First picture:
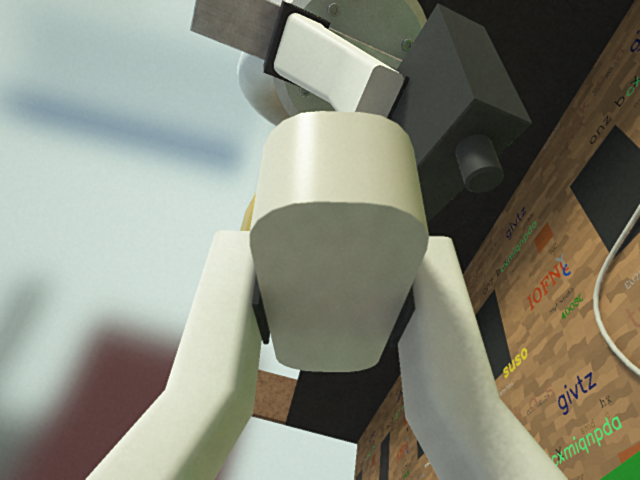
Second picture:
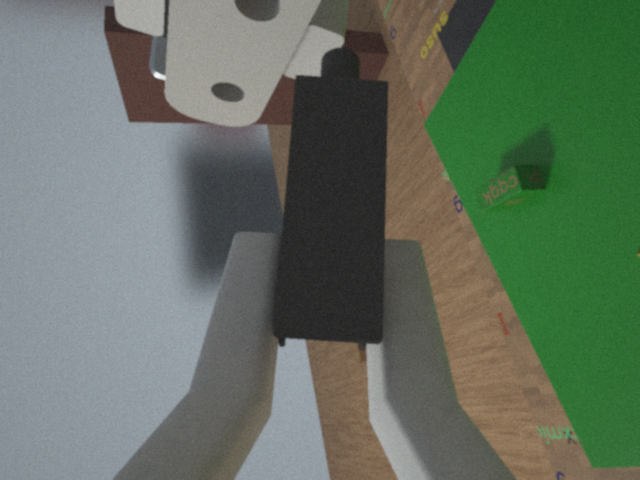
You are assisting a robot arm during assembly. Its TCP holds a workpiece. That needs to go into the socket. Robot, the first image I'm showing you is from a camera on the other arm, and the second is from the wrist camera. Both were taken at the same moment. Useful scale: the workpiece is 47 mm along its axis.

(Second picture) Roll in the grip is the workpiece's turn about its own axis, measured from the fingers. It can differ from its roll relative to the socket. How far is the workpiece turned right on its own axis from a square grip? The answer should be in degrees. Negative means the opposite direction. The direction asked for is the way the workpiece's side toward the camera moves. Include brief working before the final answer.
Across its leading end, its midline runs from (320, 103) to (351, 105)
Square in the fingers, that would run from (320, 103) to (351, 105)
So it's rolled about 0°
Answer: 0
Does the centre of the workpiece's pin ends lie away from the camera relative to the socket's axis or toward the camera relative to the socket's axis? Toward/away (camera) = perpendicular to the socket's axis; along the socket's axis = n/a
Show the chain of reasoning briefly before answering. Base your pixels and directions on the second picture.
The second picture: leading end at (335, 104), socket at (240, 55)
The first picture: leading end at (438, 224), socket at (342, 239)
Let g be the gap along the axis, d the offset away from the second picture's camera, and s the offset to the right in the second picture
s ≈ 19.9 mm
In the second picture it looks 5.2 mm out along the axis: 0.79 g + 0.6 d - 0.09 s = 5.2
In the first picture it looks 20.0 mm across the axis (right is positive): 0.35 d + 0.94 s = 20.0
Solving: g = 6.0 mm, d = 3.7 mm
Answer: Away
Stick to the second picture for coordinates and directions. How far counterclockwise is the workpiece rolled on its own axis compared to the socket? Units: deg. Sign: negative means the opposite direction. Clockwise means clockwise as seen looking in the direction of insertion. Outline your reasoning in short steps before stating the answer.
Across its leading end, its midline runs from (320, 103) to (351, 105)
Matched to the socket, that would run from (321, 99) to (349, 108)
So it's rolled about 22° counterclockwise
Answer: 22
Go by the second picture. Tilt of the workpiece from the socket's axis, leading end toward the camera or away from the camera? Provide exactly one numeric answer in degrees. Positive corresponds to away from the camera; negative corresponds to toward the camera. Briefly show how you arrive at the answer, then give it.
Leading end at (335, 104)
30 mm back along its center line: (327, 243)
If it were straight, that would be at (330, 244)
The difference has a component of 0.2 px toward the camera
At about 1.35 px/mm, that's 0.2 / 1.35 = 0.1 mm
Its tail end leans asin(0.1 / 30) = 0° that way
Answer: 0
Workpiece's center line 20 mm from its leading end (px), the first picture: (423, 158)
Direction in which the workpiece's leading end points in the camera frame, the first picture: [-0.01, 0.81, -0.58]
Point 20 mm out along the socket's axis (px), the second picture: (230, 148)
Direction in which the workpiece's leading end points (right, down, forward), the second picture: [0.06, -0.97, 0.24]
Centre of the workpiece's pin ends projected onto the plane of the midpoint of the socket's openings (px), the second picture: (336, 79)
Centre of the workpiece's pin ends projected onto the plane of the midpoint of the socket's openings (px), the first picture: (443, 248)
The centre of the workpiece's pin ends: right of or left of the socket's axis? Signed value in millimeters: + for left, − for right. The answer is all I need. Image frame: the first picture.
-19.2
